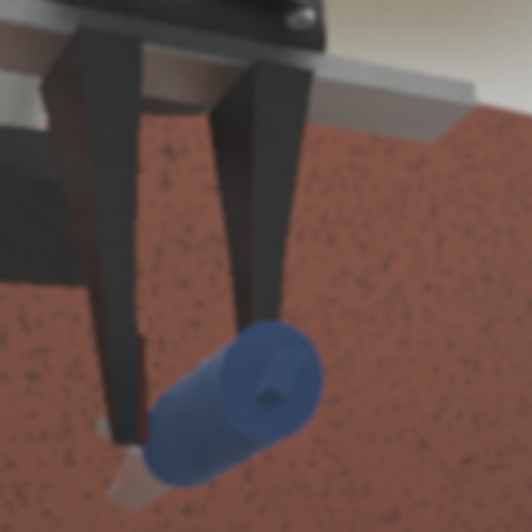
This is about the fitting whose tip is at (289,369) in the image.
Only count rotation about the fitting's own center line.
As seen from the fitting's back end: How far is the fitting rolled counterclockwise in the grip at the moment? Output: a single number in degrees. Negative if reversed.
+27

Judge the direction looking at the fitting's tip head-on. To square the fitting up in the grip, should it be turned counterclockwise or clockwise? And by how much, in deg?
Counterclockwise, 27 degrees

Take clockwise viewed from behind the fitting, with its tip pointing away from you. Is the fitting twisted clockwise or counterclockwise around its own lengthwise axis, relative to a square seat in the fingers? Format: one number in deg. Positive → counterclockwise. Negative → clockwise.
+27

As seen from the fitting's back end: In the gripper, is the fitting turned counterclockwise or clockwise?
Counterclockwise
